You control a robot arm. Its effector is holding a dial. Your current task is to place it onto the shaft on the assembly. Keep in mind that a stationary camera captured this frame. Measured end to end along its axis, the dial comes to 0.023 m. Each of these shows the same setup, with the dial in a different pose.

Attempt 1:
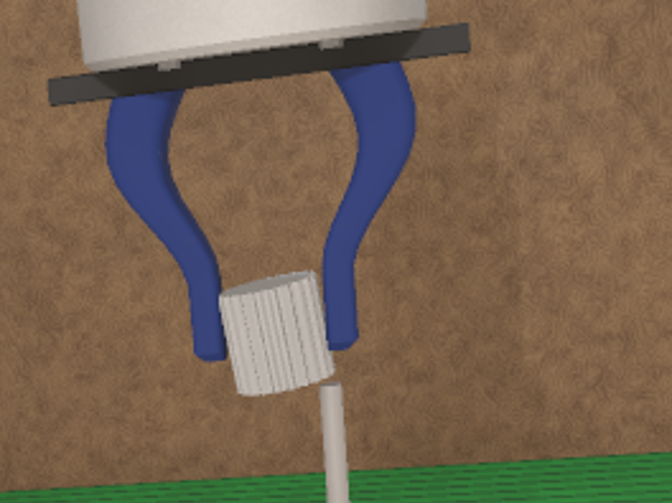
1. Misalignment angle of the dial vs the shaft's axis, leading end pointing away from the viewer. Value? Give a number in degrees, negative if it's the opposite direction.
0

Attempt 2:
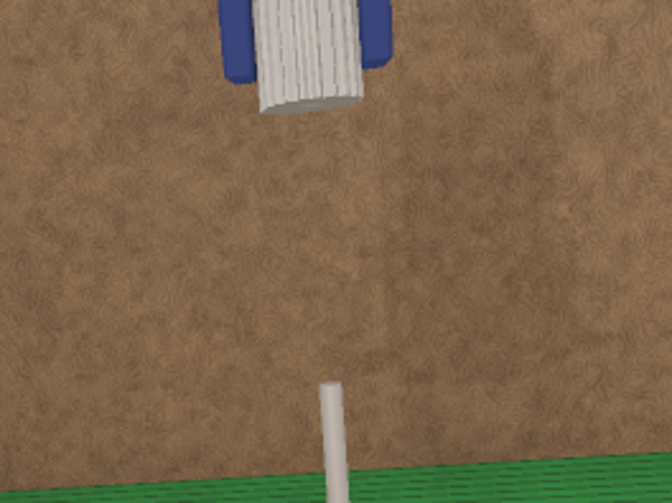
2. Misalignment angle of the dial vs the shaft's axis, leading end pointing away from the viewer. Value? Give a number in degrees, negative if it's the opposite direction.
-9

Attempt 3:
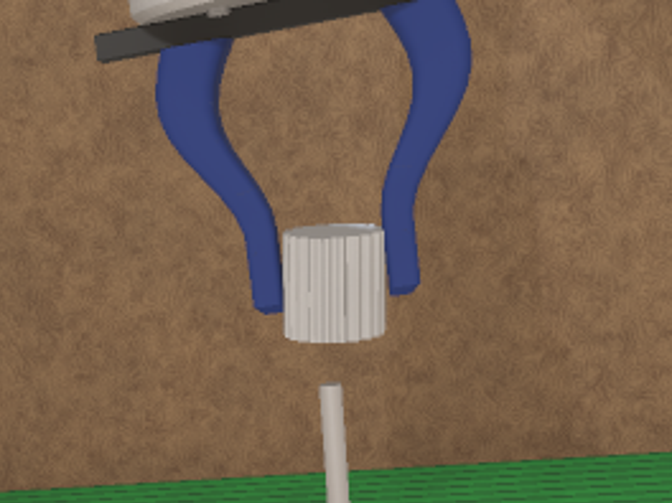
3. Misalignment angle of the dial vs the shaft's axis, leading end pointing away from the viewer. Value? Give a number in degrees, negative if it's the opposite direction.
3

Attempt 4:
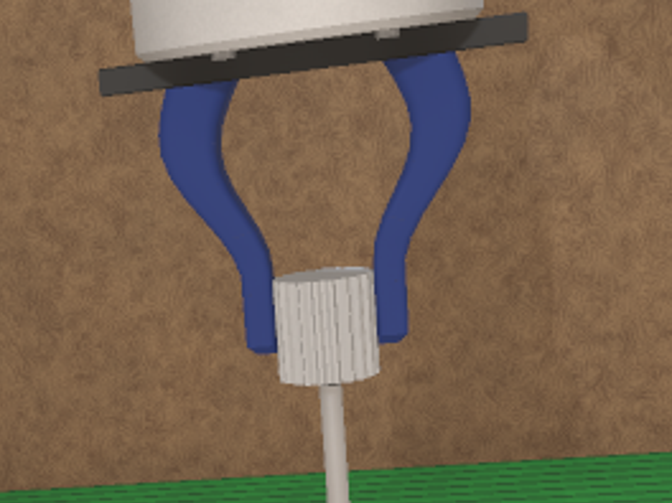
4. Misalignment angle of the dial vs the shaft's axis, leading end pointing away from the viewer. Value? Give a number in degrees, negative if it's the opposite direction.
0

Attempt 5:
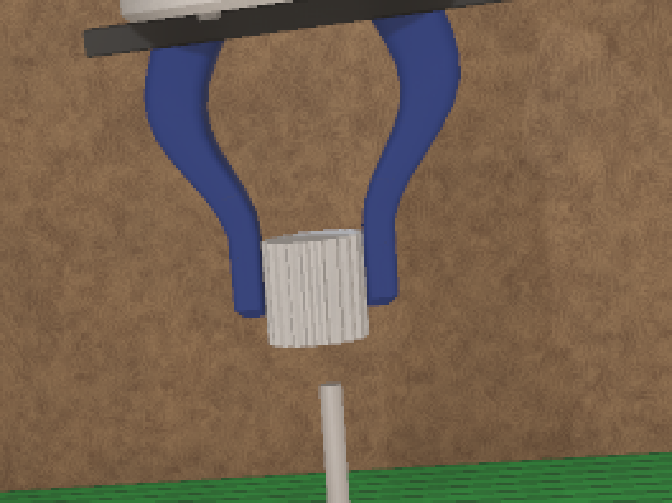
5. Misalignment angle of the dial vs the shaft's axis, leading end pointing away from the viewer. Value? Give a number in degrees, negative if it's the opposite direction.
0

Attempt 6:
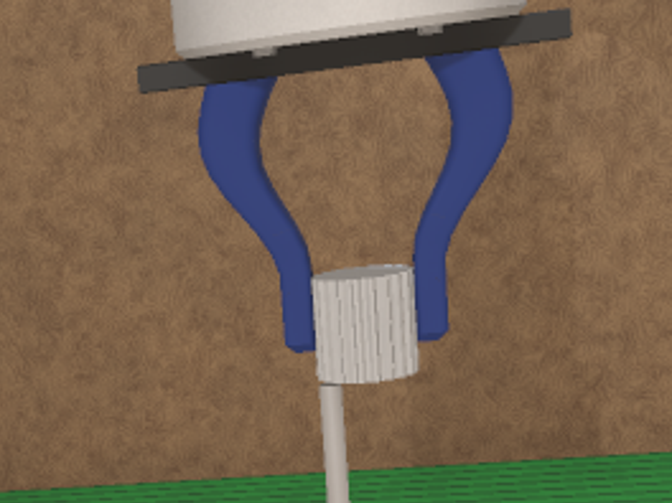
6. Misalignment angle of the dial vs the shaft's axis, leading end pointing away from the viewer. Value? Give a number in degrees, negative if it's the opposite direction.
0

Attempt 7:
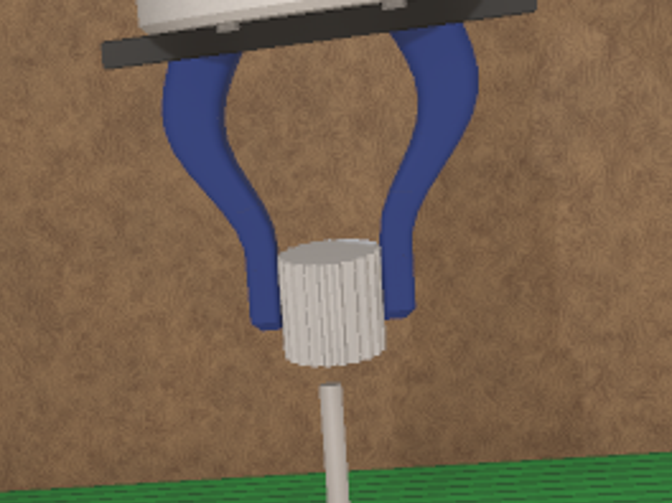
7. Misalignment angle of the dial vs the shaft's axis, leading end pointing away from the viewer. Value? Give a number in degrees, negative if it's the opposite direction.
8

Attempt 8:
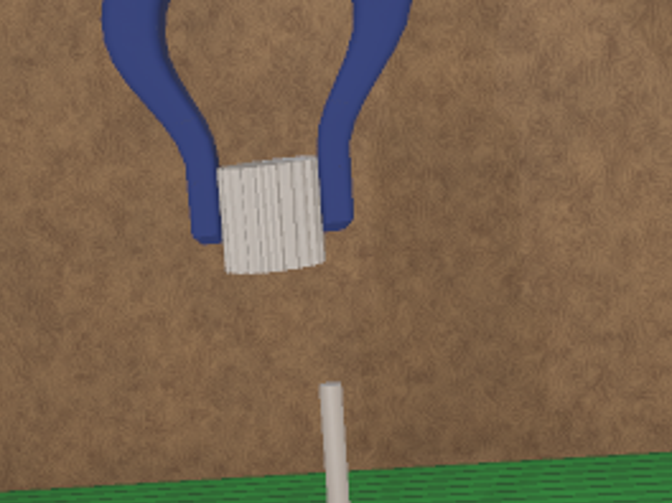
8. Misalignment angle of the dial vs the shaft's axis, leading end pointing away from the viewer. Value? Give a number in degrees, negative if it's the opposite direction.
0
